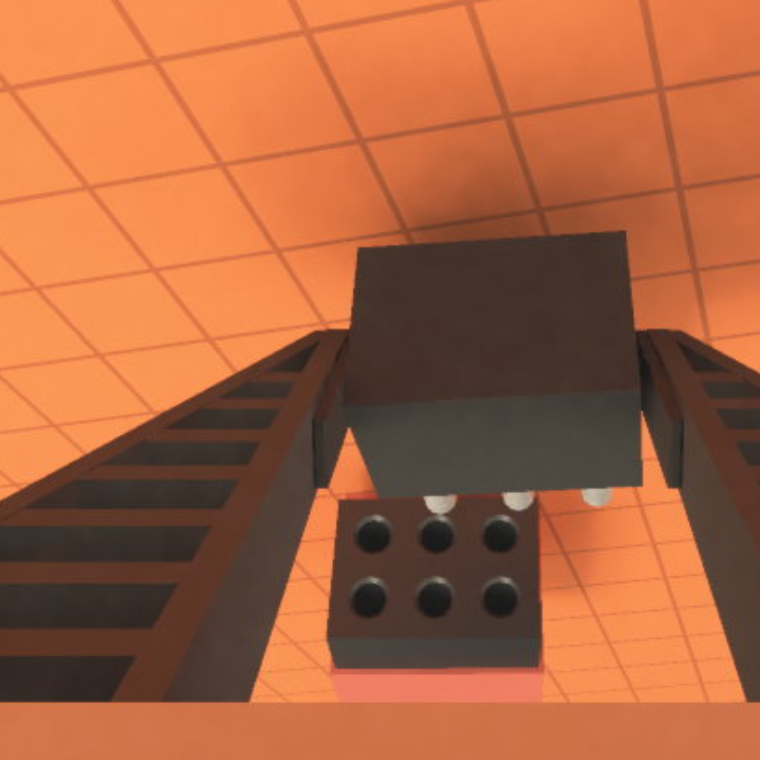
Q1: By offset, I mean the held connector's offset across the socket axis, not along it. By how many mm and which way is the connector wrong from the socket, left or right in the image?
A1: 15 mm right
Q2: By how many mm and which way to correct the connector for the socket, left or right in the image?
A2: 15 mm left
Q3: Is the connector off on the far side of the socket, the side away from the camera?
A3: No
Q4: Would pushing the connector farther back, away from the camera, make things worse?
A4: No
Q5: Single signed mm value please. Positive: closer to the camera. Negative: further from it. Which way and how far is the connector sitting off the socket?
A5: 2
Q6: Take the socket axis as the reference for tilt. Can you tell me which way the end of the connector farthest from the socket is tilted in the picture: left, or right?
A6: Left
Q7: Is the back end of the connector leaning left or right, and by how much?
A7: Left, 6.0°
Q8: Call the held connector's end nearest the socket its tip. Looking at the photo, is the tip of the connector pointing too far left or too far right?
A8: It's pointing too far right.
